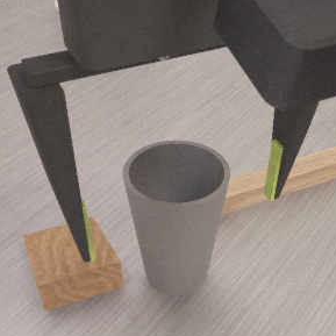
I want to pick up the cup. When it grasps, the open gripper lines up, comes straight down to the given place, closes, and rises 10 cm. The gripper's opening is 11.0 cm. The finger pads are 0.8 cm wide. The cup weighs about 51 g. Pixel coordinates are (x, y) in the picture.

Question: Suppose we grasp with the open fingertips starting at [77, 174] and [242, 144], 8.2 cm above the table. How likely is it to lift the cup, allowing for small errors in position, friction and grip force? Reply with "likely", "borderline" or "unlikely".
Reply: unlikely
